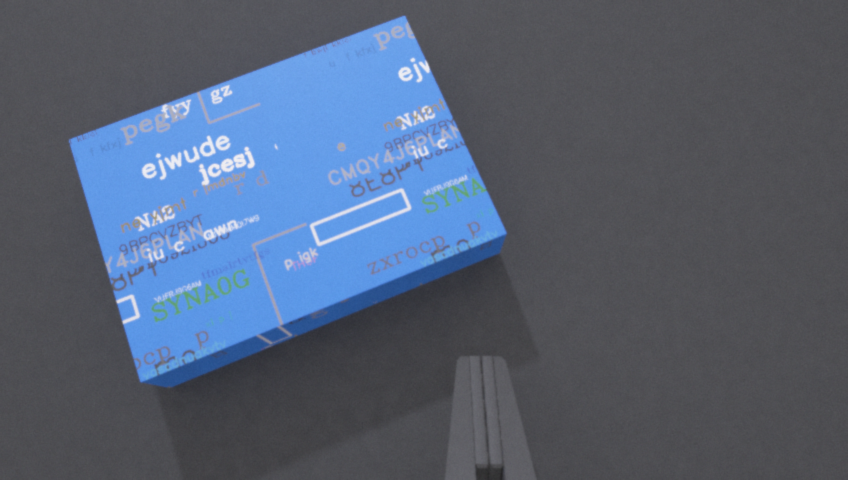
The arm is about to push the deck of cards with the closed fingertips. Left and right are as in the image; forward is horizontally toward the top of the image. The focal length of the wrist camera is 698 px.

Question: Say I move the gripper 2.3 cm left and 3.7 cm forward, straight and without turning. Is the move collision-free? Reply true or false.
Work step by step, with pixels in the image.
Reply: Path of the gripper's tip: (480, 363) to (375, 200)
Height above the table: 1.2 cm to 1.2 cm
After 2.2 cm, a finger hits the deck of cards at (407, 274).
Answer: false

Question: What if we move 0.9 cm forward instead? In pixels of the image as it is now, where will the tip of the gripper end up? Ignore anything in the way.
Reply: (479, 320)
